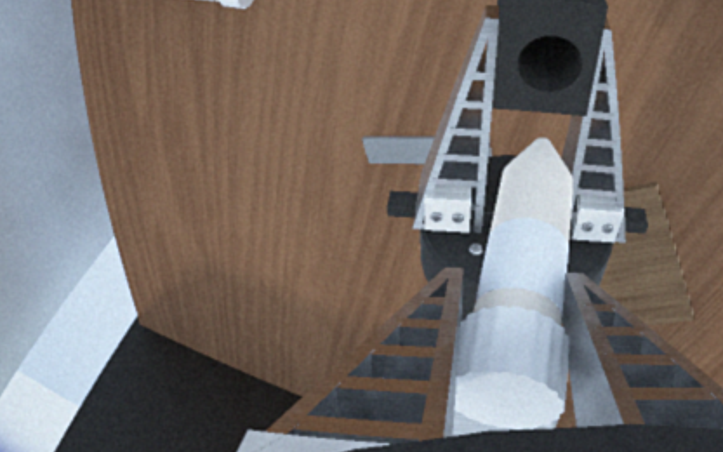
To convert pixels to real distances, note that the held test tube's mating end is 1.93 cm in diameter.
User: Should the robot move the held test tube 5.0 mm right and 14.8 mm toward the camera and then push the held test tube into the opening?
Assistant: Not yet. Tilt the held test tube's rear end 8° right, pivoting on its tip. Then make that move, and push it straight in.
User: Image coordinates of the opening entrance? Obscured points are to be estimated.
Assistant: [550, 64]
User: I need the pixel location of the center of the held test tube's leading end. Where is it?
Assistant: [542, 144]
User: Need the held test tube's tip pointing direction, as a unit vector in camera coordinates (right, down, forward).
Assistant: [0.18, -0.76, 0.63]
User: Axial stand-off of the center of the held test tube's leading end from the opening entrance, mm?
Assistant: 20.9 mm
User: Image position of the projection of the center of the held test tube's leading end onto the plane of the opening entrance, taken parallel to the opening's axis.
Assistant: [539, 106]
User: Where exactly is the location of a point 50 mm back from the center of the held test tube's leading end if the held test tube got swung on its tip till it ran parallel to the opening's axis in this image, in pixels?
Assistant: [553, 273]
